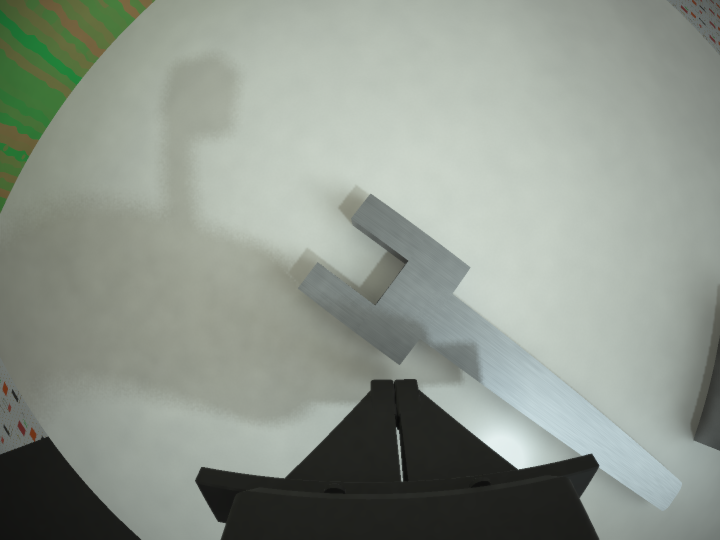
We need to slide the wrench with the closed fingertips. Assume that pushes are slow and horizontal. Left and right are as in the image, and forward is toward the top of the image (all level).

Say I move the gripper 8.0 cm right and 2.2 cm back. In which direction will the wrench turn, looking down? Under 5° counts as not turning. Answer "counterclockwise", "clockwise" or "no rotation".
no rotation
